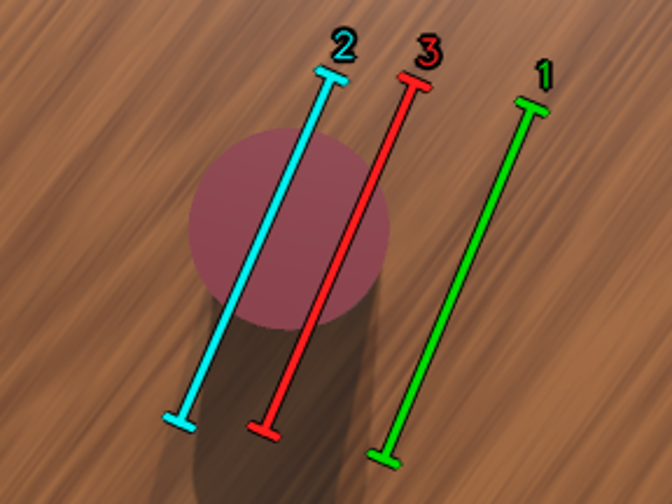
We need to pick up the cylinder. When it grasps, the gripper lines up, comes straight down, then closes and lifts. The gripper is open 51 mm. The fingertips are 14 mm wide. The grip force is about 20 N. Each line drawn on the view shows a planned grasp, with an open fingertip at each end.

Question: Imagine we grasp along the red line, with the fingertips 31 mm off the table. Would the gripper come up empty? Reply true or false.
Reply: false
